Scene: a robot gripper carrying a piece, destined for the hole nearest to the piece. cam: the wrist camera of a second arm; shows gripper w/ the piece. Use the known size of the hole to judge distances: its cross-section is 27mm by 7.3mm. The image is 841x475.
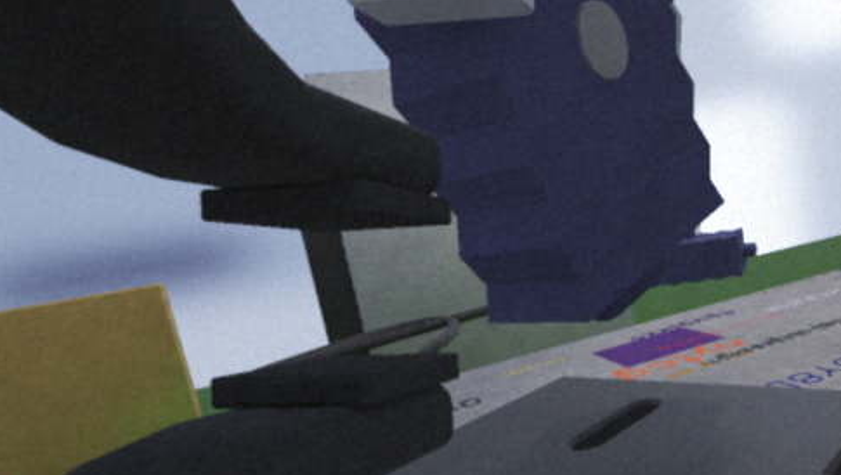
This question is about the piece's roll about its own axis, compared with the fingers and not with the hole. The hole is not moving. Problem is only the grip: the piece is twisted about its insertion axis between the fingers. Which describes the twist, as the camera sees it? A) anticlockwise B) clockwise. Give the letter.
B
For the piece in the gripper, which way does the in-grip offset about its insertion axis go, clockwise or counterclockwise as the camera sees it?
clockwise
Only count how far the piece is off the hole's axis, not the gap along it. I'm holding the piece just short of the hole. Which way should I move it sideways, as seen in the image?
Left.
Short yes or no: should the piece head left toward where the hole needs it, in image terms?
Yes
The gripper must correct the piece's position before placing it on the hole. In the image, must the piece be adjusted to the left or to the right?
To the left
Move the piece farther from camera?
No
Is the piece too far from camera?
Yes
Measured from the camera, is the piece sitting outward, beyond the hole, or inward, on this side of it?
Outward
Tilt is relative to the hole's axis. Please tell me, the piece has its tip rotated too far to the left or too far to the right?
Too far to the right.
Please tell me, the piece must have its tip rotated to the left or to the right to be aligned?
To the left.
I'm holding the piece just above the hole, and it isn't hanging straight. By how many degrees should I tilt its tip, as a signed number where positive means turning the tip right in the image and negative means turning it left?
-9°
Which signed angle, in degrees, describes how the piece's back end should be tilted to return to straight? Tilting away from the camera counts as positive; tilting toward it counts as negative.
+12°
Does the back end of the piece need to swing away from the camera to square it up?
Yes
